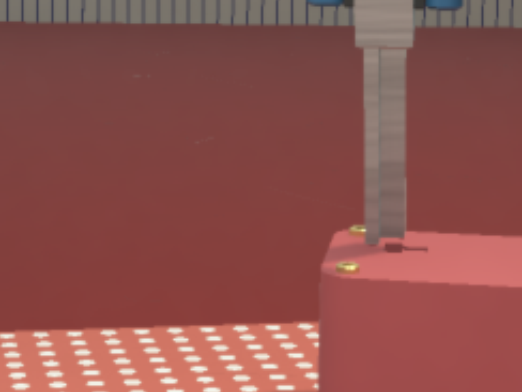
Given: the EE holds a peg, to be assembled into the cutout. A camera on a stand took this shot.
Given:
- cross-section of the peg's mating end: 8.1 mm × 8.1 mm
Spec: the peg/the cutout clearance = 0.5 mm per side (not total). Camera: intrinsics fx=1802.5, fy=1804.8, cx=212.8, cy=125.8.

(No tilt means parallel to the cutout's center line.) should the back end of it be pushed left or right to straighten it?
right
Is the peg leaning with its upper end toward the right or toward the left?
Its upper end is leaning toward the left.
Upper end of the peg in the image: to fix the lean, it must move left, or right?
right
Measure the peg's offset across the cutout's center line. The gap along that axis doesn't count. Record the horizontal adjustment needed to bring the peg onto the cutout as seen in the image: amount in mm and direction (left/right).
4.4 mm right
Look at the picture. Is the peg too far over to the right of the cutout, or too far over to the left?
left
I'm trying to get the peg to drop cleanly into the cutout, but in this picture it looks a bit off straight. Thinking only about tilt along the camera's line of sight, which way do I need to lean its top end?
Away from the camera
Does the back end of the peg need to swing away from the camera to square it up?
Yes
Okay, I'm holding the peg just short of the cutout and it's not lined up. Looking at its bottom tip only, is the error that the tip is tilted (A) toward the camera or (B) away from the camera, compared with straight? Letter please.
B
